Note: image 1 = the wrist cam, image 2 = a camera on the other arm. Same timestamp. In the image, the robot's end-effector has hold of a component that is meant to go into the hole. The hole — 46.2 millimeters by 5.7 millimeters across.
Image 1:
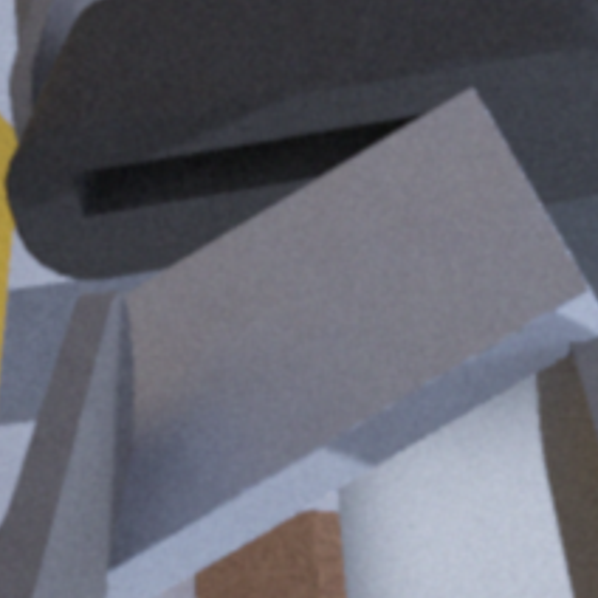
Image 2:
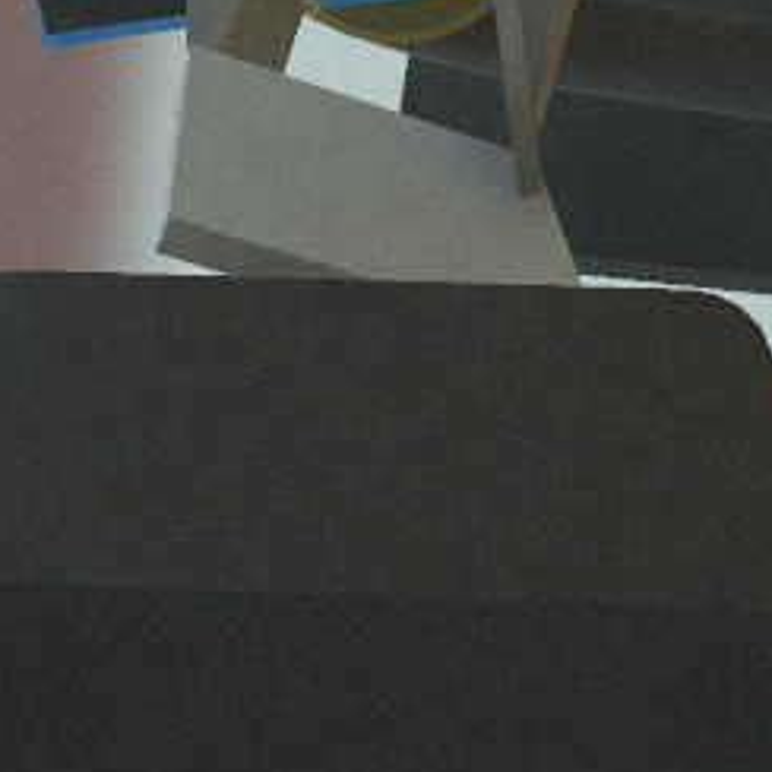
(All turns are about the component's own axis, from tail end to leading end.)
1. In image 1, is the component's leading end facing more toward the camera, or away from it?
away
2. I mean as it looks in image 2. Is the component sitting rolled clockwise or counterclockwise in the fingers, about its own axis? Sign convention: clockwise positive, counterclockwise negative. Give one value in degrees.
30
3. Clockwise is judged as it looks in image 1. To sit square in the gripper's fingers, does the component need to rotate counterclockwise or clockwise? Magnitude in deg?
clockwise, 30°
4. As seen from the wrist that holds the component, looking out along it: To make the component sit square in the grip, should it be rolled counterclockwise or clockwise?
clockwise
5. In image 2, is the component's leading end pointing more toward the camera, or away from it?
toward
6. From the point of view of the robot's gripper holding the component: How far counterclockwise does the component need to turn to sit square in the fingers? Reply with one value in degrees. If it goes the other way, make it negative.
-30
